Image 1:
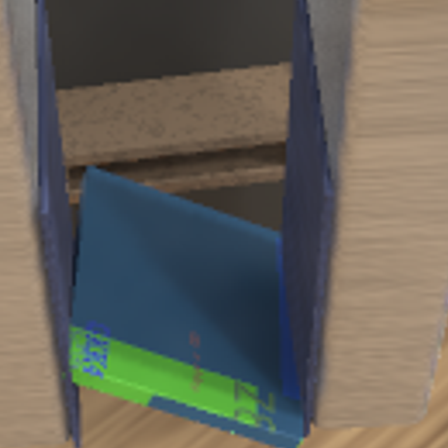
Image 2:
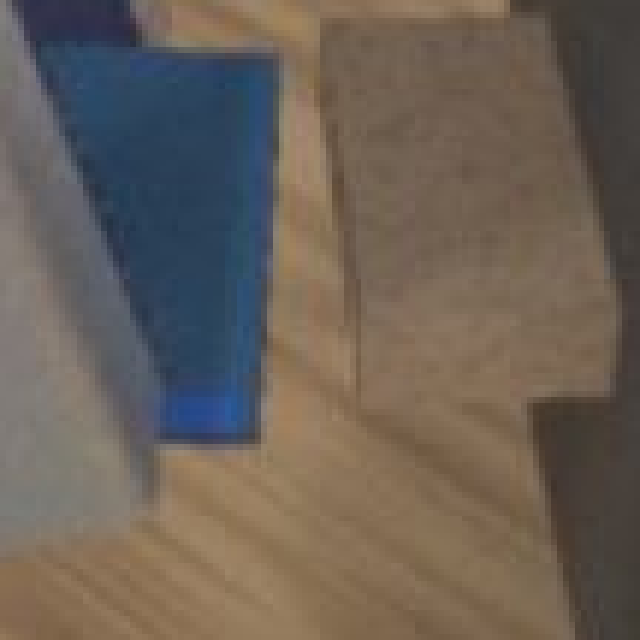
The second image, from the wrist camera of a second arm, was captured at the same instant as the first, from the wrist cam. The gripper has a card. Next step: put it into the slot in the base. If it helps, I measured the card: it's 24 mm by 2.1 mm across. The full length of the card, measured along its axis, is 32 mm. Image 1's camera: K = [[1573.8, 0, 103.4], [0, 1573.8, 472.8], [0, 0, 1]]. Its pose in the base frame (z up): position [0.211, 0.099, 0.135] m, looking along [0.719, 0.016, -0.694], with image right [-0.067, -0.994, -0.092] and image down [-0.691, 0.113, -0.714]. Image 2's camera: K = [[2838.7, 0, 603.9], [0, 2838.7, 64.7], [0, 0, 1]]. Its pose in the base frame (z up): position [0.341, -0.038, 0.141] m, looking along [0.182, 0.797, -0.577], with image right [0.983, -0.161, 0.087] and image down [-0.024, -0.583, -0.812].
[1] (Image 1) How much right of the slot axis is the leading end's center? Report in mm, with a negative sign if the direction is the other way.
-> 0.0
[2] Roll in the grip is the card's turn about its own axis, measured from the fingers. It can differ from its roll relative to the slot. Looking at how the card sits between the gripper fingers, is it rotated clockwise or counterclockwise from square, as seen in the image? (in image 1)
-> Clockwise
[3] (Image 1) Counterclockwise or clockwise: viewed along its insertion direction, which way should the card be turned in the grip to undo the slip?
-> It should be turned counterclockwise in the grip.
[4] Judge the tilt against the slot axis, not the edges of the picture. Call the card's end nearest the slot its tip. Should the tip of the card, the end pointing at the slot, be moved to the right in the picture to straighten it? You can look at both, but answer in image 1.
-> No
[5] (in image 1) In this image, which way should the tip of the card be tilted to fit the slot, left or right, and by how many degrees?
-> Left, 7 degrees
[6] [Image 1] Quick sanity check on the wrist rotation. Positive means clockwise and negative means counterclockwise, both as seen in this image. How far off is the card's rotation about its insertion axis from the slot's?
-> 26°
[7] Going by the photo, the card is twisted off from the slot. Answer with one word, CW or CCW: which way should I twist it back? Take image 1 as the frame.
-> CCW
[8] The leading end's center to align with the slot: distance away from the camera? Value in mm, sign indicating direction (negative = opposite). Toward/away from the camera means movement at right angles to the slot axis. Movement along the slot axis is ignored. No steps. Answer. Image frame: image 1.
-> -2.8
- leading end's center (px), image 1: (189, 208)
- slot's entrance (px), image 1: (181, 167)
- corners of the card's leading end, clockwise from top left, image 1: (88, 164), (294, 237), (286, 251), (81, 179)
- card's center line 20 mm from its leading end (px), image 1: (185, 327)
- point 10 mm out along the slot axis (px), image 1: (191, 220)
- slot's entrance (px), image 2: (339, 201)
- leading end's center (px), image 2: (271, 244)
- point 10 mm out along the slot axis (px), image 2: (162, 207)
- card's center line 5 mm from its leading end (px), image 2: (183, 241)
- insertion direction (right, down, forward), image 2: [0.98, -0.02, 0.18]
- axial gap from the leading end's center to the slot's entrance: 3.8 mm
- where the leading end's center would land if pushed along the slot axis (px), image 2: (337, 242)
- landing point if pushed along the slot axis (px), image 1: (185, 188)
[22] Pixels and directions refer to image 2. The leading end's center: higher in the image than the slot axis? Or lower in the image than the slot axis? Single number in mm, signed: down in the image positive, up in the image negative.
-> 2.3
